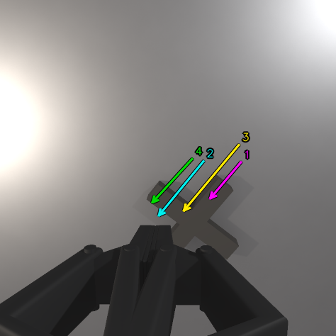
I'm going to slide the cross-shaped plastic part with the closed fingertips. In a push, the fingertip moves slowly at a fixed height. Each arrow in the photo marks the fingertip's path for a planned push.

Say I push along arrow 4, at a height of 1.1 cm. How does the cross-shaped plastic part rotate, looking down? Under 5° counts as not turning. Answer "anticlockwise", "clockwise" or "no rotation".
anticlockwise
